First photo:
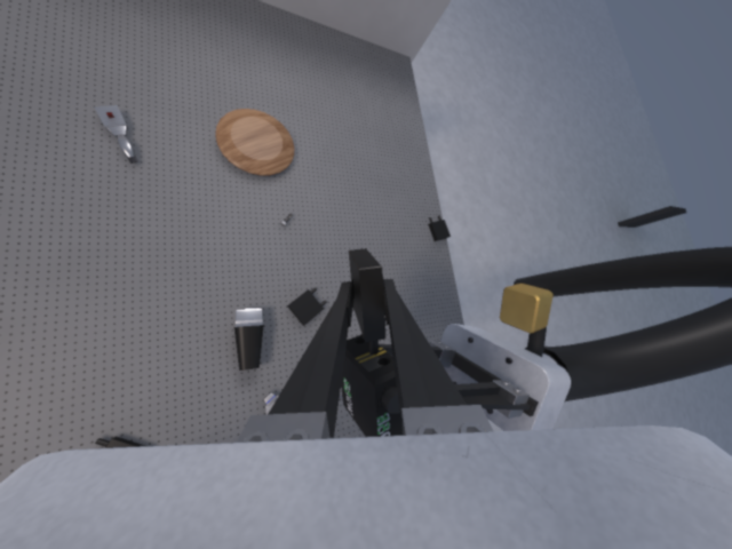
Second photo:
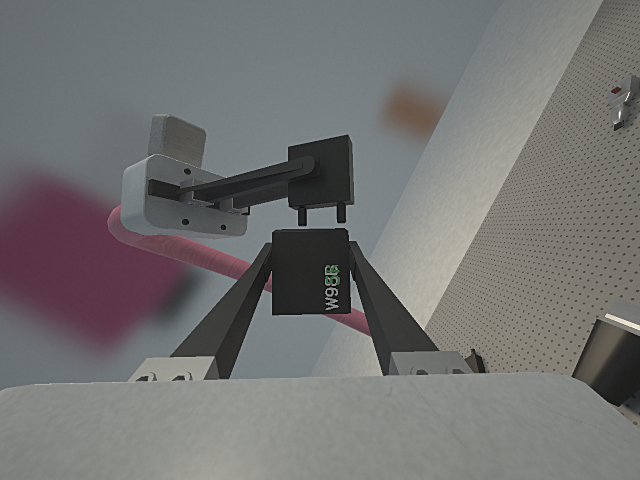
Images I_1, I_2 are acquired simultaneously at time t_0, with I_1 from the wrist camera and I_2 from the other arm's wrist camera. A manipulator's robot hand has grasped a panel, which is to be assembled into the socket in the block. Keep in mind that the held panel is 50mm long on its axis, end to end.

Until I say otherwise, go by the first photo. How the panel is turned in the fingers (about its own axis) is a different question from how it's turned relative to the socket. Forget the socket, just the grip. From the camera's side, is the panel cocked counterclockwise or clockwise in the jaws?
counterclockwise
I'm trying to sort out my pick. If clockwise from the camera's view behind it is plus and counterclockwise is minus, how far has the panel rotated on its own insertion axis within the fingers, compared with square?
-11.4°
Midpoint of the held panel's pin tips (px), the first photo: x=369, y=340
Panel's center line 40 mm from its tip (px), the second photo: x=320, y=160
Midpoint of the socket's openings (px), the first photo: x=371, y=349
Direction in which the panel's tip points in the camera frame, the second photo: [0.02, 0.99, -0.10]
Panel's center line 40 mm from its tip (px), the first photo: x=364, y=275
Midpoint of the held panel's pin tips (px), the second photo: x=321, y=224
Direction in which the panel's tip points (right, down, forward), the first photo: [0.07, 0.94, 0.32]
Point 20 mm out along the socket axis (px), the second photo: x=313, y=197
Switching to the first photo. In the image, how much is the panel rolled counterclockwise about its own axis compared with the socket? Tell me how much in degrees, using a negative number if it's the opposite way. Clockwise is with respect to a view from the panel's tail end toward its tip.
-20.1
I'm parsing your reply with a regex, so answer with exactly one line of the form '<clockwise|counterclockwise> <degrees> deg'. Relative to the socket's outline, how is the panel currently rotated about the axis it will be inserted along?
clockwise 20.1 deg
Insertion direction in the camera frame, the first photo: [0.07, 0.94, 0.32]
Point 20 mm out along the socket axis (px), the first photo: x=368, y=318
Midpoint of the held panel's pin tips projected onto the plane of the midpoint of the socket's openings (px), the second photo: x=321, y=229
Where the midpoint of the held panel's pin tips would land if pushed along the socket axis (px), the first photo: x=369, y=345
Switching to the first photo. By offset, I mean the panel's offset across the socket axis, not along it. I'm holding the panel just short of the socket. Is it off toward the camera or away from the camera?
It's off away from the camera.
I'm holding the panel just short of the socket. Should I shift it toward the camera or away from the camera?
I should shift it toward the camera.
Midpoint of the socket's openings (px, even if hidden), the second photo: x=314, y=230
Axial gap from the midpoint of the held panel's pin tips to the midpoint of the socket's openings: 2.9 mm
